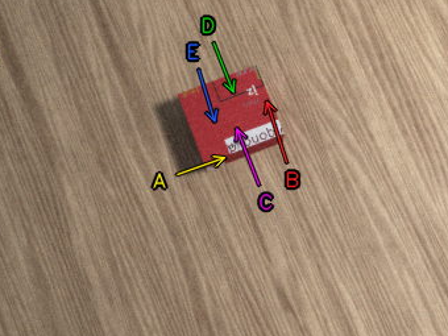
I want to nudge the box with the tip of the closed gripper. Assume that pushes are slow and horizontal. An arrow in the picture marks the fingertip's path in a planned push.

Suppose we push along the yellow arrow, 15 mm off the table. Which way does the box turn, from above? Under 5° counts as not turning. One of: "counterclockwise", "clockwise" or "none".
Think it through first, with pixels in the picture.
The push goes from (177, 174) to (224, 157).
In the picture, it goes mostly right.
The center of mass is at (231, 118).
The push's line passes below the center of mass.
Pushing right, below the center of mass, turns it counterclockwise.
Answer: counterclockwise
